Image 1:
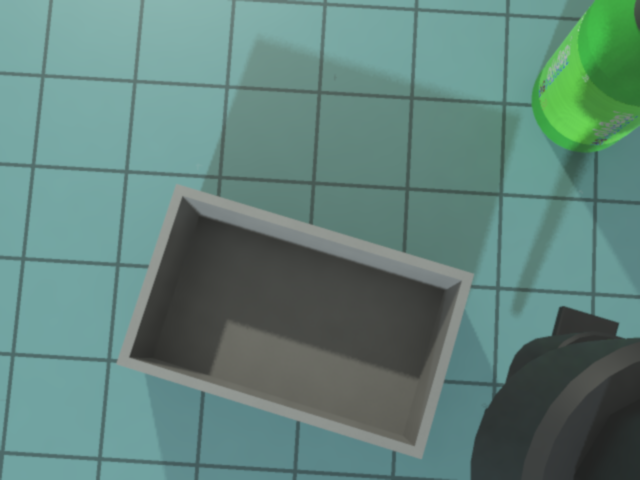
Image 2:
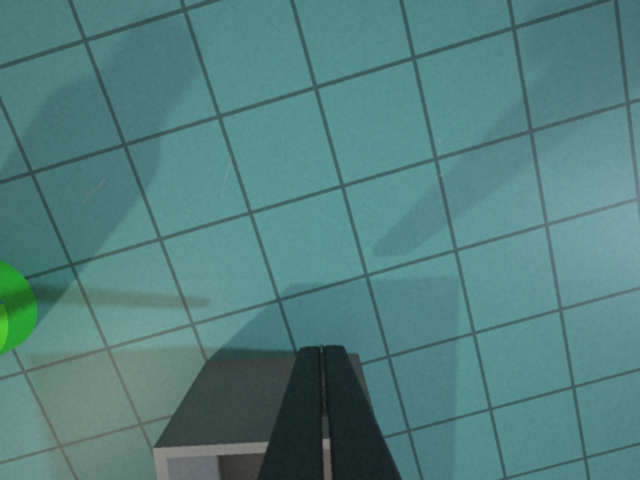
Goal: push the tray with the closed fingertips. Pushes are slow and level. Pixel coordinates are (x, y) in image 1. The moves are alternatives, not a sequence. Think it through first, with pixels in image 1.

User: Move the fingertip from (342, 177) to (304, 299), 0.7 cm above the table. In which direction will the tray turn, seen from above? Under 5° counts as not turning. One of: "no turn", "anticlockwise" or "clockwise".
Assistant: Center of mass: (298, 322)
Looking along the push, its line passes 0.1 cm right of the center of mass.
That leaves almost no lever to turn it.
Answer: no turn

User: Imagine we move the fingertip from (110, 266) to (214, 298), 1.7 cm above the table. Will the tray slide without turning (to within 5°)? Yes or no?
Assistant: Center of mass: (298, 322)
Looking along the push, its line passes 0.1 cm right of the center of mass.
That leaves almost no lever to turn it.
Answer: Yes

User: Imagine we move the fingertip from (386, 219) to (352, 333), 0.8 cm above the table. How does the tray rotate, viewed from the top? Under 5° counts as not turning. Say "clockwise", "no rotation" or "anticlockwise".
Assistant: Center of mass: (298, 322)
Looking along the push, its line passes 2.4 cm left of the center of mass.
Pushing on the left turns it clockwise.
Answer: clockwise

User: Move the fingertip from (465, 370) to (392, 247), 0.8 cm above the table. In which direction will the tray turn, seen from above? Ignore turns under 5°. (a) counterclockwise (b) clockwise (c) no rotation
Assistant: Center of mass: (298, 322)
Looking along the push, its line passes 5.4 cm right of the center of mass.
Pushing on the right turns it counterclockwise.
Answer: a

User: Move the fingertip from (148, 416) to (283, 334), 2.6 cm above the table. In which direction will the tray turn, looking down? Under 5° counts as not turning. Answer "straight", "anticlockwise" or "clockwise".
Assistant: Center of mass: (298, 322)
Looking along the push, its line passes 0.1 cm right of the center of mass.
The fingertip meets that side 42° from head-on, so it slides along it, and the force ends up left of the center of mass.
That turns it clockwise.
Answer: clockwise

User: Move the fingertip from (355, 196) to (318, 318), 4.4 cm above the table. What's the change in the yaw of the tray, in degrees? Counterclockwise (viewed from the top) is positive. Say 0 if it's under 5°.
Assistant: Center of mass: (298, 322)
Looking along the push, its line passes 0.8 cm left of the center of mass.
Pushing on the left turns it clockwise.
Answer: -13

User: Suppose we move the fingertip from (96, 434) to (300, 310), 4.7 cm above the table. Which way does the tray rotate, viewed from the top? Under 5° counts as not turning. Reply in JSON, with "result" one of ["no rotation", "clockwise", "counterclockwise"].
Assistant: Center of mass: (298, 322)
Looking along the push, its line passes 0.2 cm left of the center of mass.
The fingertip meets that side 42° from head-on, so it slides along it, and the force ends up left of the center of mass.
That turns it clockwise.
Answer: {"result": "clockwise"}

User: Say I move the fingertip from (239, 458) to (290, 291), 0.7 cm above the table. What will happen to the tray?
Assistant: Center of mass: (298, 322)
Looking along the push, its line passes 0.8 cm left of the center of mass.
Pushing on the left turns it clockwise.
Answer: It slides, and turns clockwise by about 20° (seen from above).
